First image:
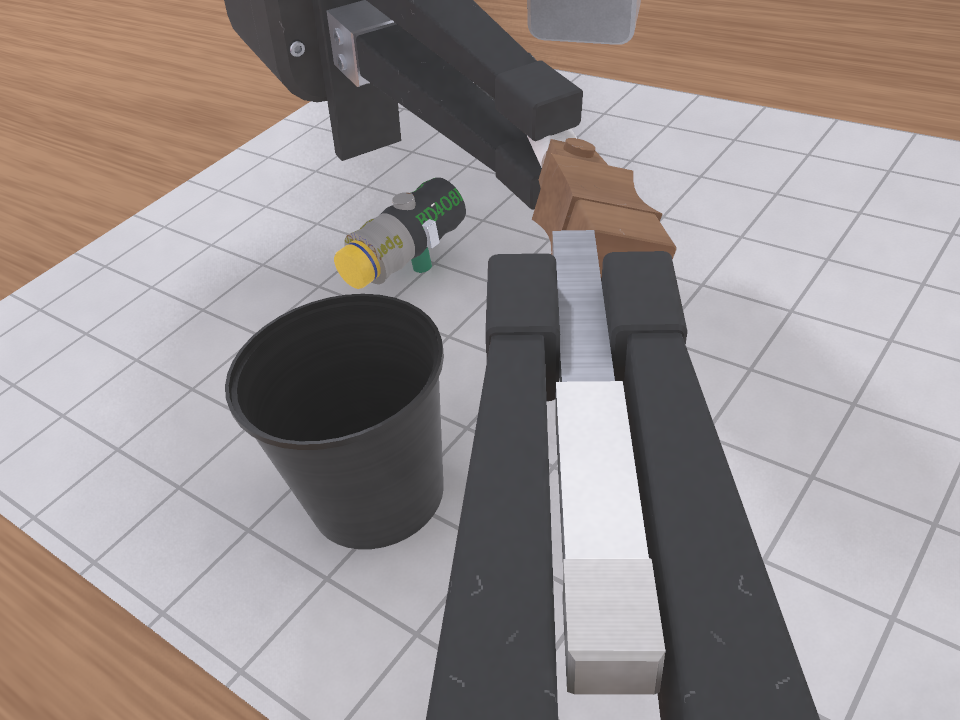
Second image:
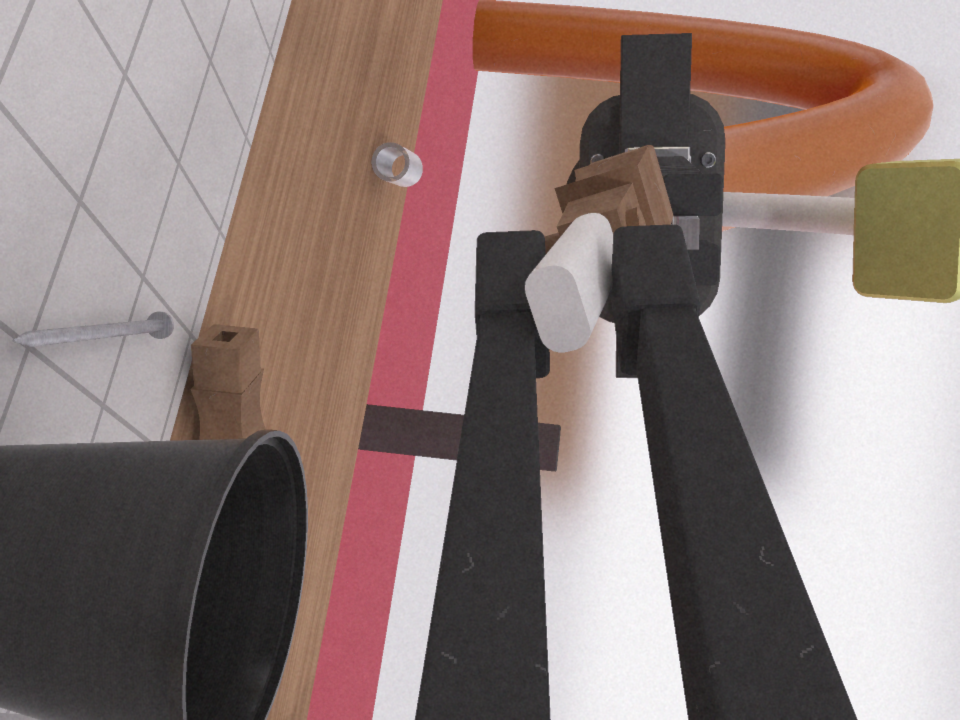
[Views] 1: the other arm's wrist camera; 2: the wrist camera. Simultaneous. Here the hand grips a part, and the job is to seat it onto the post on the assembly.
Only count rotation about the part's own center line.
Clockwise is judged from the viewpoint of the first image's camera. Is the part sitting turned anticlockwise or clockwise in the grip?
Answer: clockwise
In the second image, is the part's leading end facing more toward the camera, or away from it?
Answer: away
